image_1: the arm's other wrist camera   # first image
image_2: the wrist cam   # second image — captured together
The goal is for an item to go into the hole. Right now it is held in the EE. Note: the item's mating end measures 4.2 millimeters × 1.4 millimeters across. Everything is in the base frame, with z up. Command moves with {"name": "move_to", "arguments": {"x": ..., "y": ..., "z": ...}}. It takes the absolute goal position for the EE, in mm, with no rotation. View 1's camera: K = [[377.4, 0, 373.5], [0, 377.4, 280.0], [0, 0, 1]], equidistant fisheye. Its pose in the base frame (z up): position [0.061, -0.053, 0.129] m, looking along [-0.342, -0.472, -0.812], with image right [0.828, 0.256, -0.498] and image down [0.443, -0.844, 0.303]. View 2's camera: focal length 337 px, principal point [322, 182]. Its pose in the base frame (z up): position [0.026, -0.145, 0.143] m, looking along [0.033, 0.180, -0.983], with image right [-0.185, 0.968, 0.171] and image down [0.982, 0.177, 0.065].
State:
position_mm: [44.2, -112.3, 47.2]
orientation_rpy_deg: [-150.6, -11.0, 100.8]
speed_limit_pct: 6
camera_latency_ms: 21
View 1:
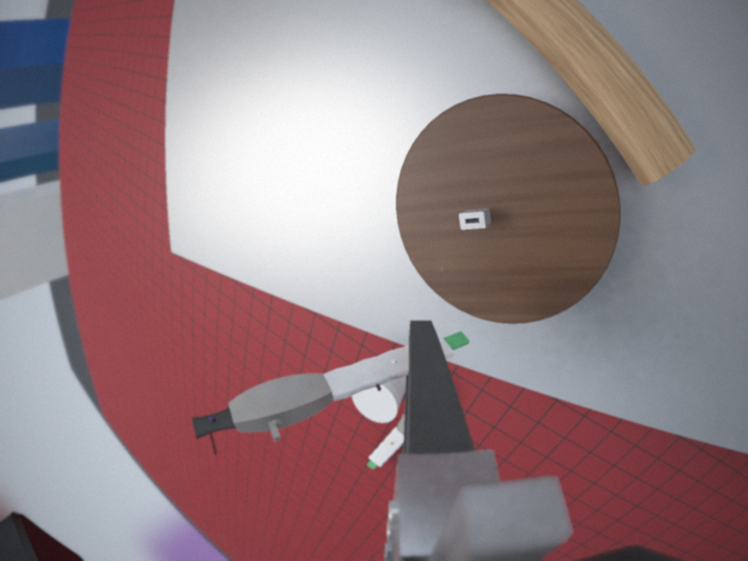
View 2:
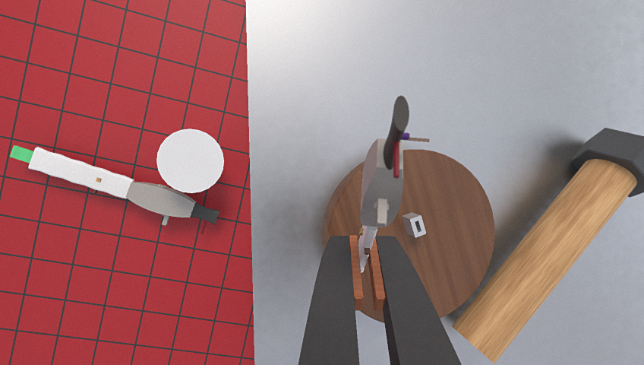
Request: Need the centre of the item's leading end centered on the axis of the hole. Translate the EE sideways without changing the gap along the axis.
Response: {"name": "move_to", "arguments": {"x": 30.3, "y": -85.8, "z": 47.2}}
